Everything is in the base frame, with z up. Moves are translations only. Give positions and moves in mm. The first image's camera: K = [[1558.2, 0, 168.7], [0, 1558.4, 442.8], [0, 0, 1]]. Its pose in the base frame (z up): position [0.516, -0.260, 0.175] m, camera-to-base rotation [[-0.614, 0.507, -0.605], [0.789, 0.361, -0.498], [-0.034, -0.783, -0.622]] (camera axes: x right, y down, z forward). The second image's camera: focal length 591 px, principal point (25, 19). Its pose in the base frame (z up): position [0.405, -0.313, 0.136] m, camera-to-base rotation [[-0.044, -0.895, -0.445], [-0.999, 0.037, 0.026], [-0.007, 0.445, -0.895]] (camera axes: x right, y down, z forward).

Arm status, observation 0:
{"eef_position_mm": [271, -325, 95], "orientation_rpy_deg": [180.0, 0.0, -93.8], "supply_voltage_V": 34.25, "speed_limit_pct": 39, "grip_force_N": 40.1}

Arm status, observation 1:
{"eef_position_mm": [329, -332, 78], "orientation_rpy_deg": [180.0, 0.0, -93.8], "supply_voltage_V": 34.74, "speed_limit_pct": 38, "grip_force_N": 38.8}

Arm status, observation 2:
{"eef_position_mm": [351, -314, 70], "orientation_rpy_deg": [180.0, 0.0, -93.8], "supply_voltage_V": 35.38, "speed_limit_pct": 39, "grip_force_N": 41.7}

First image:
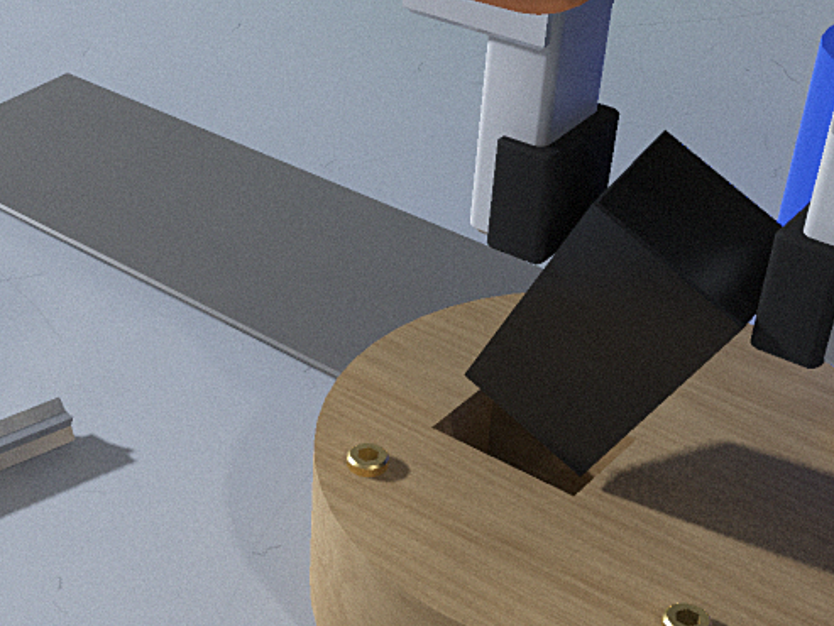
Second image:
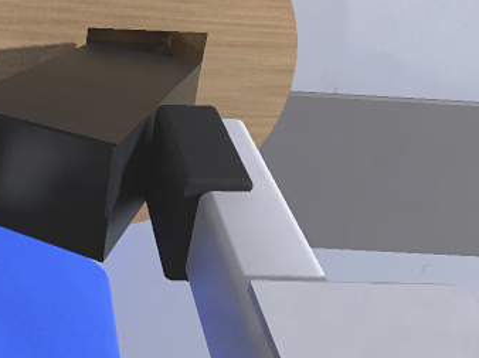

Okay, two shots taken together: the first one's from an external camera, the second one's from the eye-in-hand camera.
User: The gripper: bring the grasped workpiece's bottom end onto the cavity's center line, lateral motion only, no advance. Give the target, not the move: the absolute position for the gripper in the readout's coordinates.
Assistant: [351, -316, 70]
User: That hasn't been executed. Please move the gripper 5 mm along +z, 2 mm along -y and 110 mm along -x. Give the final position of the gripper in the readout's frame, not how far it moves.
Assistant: [241, -316, 75]
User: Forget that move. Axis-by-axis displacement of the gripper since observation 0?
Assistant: [80, 11, -25]
